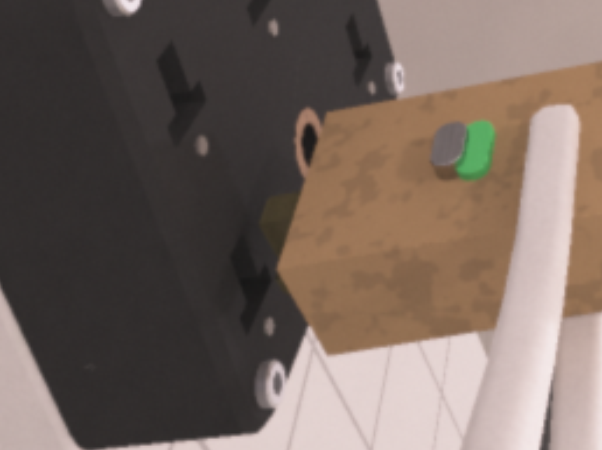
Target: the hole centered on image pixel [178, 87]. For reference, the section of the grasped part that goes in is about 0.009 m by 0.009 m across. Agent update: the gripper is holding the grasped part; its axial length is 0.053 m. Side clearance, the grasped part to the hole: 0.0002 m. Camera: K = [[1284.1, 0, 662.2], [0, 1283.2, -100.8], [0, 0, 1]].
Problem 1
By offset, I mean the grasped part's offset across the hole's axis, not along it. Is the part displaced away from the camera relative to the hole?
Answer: Yes
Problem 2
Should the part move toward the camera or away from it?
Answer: toward
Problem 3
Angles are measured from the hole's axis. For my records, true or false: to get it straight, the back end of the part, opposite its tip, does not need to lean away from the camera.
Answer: False
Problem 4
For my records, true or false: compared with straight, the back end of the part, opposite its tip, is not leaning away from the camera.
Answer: True
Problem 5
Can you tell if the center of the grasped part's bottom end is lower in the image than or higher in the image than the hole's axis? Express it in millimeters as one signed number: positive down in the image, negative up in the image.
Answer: 17
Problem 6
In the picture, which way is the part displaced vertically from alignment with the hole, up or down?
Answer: Down
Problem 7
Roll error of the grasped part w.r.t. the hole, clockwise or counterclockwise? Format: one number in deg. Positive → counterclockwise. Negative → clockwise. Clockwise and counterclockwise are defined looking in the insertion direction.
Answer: 9
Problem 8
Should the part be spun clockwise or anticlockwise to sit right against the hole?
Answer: clockwise
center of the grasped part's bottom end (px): (277, 237)
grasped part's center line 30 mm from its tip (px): (531, 193)
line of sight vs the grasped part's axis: 64 degrees
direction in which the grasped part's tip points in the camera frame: [-0.97, 0.20, 0.12]
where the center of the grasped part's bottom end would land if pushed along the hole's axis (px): (246, 241)
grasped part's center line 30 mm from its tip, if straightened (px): (536, 207)
